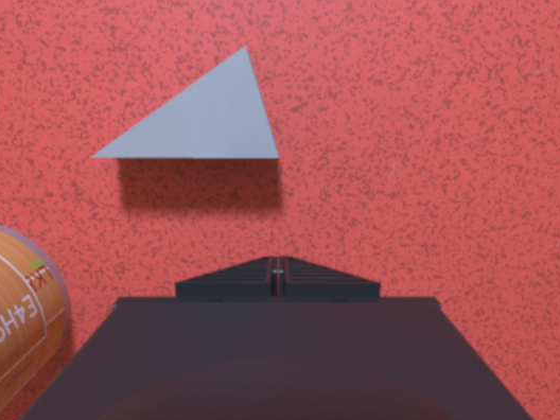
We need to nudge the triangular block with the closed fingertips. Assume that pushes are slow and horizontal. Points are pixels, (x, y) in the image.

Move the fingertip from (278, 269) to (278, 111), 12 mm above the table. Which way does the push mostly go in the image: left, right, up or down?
up

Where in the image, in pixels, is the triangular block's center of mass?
(209, 121)

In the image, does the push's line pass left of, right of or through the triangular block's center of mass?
Right of it

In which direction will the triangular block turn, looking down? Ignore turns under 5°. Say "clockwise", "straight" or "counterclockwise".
counterclockwise
